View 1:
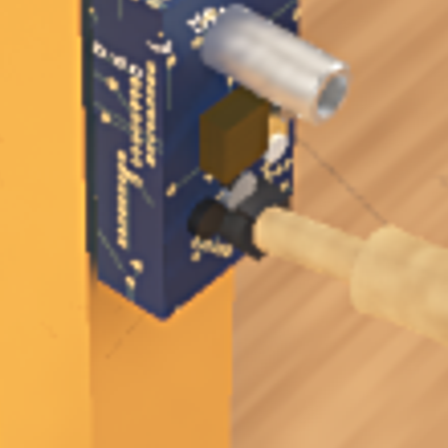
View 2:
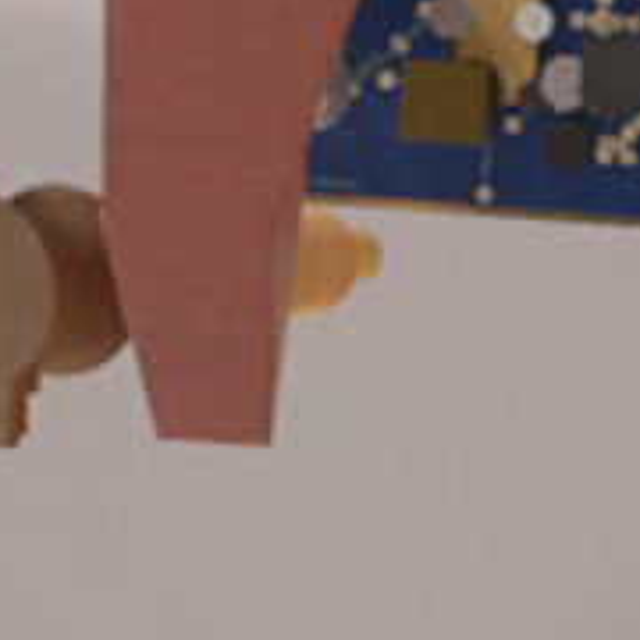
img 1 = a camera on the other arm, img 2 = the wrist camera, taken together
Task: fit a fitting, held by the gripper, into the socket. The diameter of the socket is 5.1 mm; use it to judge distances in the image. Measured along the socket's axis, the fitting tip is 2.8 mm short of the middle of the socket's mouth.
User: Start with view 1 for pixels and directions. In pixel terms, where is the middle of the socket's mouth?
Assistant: (331, 95)
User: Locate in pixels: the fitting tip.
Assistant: (266, 227)
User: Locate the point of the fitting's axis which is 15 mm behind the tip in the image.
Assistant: (383, 271)
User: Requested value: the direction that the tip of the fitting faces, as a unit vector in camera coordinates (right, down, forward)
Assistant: [-0.72, -0.25, 0.64]
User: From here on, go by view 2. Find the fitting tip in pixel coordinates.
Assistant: (357, 255)
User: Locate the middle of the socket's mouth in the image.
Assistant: (284, 91)
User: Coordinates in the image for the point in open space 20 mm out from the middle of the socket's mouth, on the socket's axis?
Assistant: (239, 96)
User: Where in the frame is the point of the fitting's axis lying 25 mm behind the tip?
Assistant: (257, 264)
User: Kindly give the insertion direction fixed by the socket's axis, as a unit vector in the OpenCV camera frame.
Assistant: [0.08, -0.23, 0.97]
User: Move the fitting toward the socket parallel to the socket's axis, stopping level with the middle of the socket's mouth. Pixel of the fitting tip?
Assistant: (362, 252)
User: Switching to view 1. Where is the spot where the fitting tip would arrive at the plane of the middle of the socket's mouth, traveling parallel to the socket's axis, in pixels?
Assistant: (246, 214)
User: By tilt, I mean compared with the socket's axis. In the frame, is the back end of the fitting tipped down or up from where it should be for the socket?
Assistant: up
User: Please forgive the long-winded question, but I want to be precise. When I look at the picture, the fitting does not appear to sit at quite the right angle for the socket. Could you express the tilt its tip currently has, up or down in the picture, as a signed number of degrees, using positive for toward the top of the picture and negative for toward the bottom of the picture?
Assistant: -9°
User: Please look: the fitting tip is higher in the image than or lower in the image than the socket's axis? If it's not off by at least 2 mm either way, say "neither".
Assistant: Lower
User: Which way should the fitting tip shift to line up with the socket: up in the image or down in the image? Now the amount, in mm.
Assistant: 15.8 mm up
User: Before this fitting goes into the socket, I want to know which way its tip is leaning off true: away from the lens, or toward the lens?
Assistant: Away from the lens
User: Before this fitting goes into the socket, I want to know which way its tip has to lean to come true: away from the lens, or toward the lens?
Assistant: Toward the lens
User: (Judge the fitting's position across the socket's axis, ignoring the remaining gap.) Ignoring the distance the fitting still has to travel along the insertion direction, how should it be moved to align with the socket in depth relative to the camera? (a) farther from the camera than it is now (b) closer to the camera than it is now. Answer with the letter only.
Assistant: a
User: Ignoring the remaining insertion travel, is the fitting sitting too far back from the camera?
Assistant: No.
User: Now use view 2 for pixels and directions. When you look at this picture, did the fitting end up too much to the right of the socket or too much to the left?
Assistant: right
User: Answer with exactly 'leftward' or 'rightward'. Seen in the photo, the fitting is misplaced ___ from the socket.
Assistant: rightward
